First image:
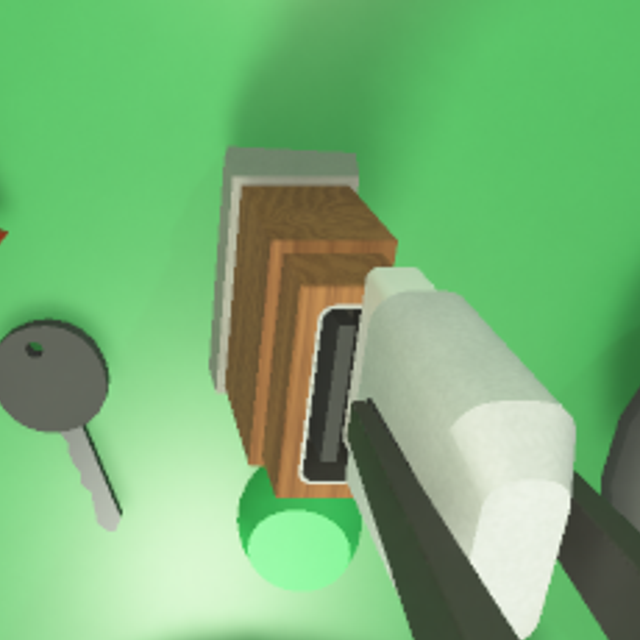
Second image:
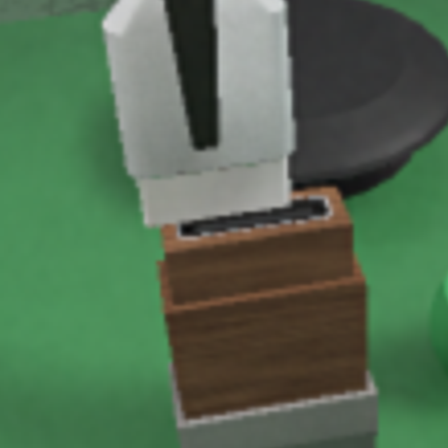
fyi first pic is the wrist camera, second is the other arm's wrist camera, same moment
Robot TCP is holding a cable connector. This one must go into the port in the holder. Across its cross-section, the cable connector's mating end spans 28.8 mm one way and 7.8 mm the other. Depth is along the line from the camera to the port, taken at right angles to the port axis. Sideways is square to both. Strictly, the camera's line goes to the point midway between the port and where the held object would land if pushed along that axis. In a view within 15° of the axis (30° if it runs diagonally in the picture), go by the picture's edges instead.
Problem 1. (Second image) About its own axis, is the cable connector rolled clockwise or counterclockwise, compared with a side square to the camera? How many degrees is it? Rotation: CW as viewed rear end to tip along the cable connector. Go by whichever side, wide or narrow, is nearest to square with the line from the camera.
3 deg counterclockwise
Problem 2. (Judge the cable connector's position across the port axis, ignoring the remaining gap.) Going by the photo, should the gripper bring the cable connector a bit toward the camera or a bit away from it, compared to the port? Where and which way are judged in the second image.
A bit toward the camera, 5 mm.
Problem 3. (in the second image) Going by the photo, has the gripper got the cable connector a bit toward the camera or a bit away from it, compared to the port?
A bit away from the camera, 5 mm.
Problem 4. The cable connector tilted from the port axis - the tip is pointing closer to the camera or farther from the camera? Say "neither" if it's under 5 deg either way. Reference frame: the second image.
neither
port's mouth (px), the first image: (338, 398)
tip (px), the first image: (380, 359)
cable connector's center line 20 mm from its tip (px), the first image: (425, 430)
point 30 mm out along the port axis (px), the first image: (399, 517)
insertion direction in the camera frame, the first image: [0.00, -0.45, 0.89]
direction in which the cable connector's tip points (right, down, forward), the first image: [0.00, -0.45, 0.89]
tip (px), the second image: (216, 207)
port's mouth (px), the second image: (253, 216)
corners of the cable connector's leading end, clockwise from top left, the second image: (143, 209), (285, 187), (291, 206), (145, 229)
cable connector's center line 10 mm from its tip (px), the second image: (211, 163)
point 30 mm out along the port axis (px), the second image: (239, 75)
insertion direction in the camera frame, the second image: [0.04, 0.74, 0.67]
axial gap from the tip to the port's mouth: 0 mm
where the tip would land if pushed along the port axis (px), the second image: (216, 208)
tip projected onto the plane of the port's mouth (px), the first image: (380, 359)
